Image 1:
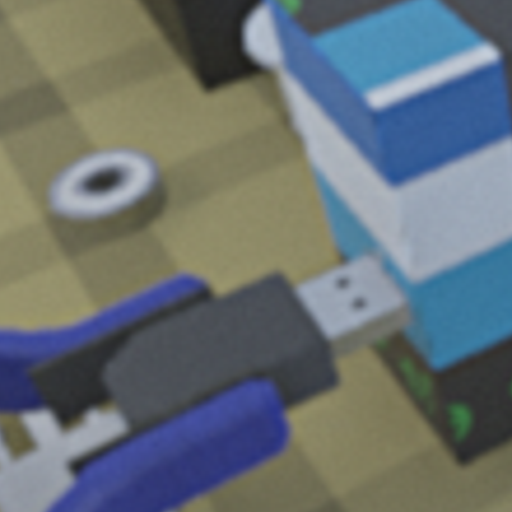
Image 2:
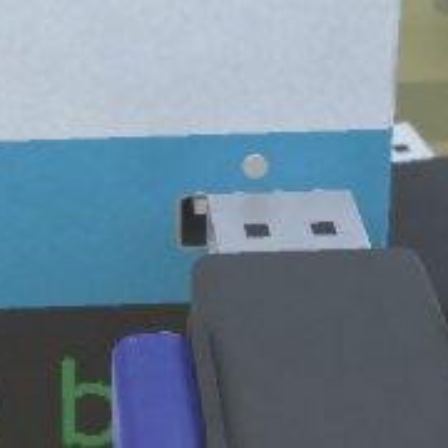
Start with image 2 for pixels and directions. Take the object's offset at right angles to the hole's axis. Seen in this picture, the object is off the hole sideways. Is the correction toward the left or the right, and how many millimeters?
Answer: Toward the left, 2.1 mm
